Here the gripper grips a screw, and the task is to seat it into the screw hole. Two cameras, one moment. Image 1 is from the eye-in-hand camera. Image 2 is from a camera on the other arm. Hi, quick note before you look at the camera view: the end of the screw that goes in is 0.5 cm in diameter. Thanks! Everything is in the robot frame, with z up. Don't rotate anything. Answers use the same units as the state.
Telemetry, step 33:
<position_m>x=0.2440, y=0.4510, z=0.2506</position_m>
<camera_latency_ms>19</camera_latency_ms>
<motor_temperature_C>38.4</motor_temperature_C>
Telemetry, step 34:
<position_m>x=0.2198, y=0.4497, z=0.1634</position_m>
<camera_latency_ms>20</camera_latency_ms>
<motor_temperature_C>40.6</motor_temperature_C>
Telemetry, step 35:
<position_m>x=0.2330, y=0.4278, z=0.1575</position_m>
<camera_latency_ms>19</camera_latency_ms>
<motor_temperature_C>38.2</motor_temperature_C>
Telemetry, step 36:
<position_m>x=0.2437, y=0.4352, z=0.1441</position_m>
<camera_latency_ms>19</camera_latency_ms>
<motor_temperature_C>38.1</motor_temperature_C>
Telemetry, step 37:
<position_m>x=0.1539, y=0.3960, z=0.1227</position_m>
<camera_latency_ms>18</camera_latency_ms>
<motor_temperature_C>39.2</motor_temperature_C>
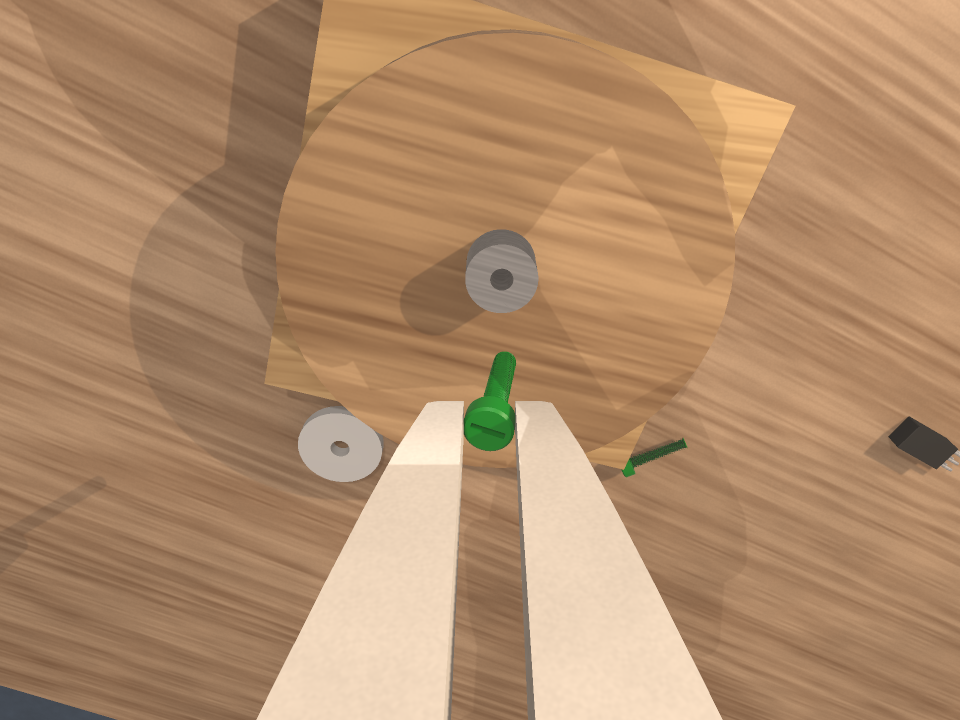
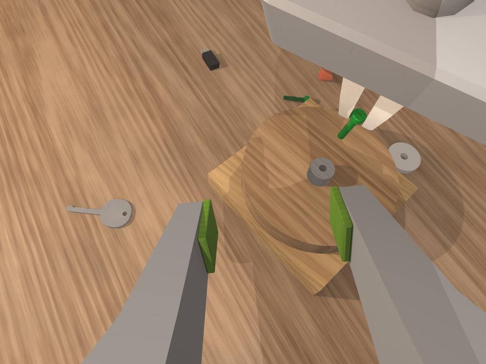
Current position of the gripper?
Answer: x=0.1539, y=0.3960, z=0.1227
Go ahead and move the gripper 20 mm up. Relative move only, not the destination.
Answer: x=0.0000, y=0.0000, z=0.0200
